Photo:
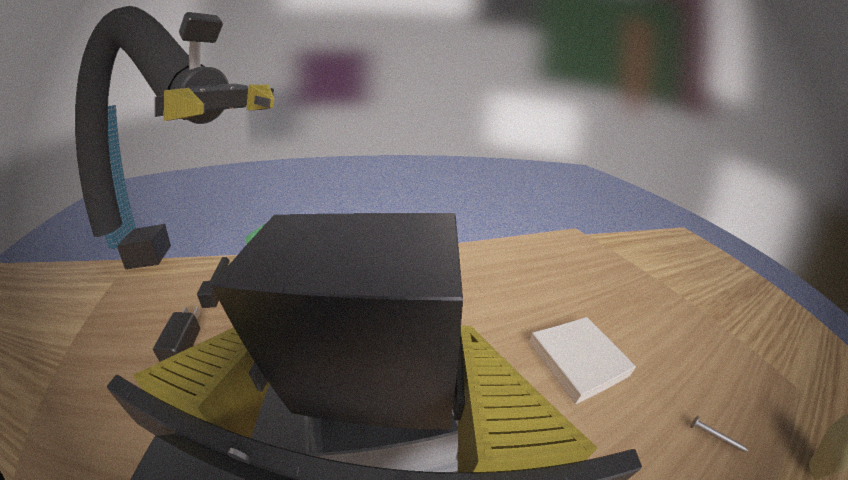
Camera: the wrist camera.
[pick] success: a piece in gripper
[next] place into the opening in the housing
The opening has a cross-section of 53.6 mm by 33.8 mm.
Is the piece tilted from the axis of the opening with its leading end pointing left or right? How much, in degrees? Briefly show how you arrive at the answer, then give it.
Leading end at (373, 383)
50 mm back along its center line: (345, 271)
If it were straight, that would be at (364, 260)
The difference has a component of 19.2 px left
At about 4.06 px/mm, that's 19.2 / 4.06 = 4.7 mm
Its back end leans asin(4.7 / 50) = 5° that way, so its leading end points right
Answer: Right, 5 degrees
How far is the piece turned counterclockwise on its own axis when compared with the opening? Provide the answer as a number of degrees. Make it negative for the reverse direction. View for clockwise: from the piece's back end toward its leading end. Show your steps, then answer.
Across its leading end, its midline runs from (304, 375) to (450, 386)
Matched to the opening, that would run from (301, 394) to (446, 367)
So it's rolled about 18° clockwise
Answer: -18
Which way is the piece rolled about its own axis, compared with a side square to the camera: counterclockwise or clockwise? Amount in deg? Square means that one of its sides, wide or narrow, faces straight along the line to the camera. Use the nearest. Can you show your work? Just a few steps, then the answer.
Across its leading end, its midline runs from (304, 375) to (450, 386)
Square to the camera, that would run from (301, 398) to (444, 363)
So it's rolled about 22° clockwise
Answer: Clockwise, 22 degrees
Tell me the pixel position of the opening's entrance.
(377, 407)
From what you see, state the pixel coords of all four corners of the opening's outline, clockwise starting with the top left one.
(307, 380), (432, 365), (459, 430), (309, 453)
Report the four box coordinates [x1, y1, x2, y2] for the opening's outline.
[307, 365, 459, 453]
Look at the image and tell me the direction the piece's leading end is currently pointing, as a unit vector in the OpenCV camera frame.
[0.02, 0.86, 0.51]
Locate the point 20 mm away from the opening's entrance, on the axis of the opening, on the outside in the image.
(374, 376)
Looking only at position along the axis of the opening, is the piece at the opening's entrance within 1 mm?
No
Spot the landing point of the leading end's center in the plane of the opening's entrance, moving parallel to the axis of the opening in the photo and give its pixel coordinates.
(376, 404)
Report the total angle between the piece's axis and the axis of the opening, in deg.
7 degrees
